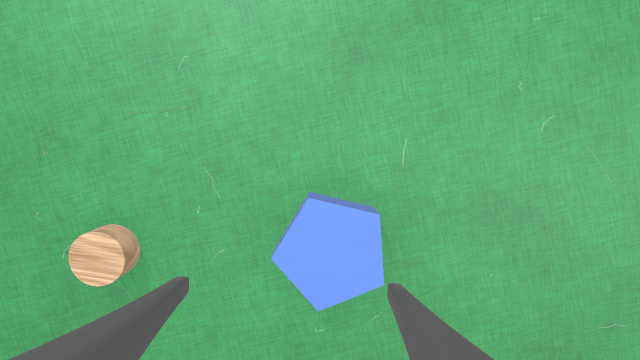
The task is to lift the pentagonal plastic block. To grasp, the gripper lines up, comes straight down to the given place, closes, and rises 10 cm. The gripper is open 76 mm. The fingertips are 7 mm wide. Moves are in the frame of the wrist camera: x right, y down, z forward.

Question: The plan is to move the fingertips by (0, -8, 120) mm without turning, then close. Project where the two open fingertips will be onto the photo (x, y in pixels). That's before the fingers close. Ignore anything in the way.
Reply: (245, 226) and (357, 230)

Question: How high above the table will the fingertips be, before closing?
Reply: 33 mm

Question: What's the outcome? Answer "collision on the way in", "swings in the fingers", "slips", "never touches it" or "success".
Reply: never touches it
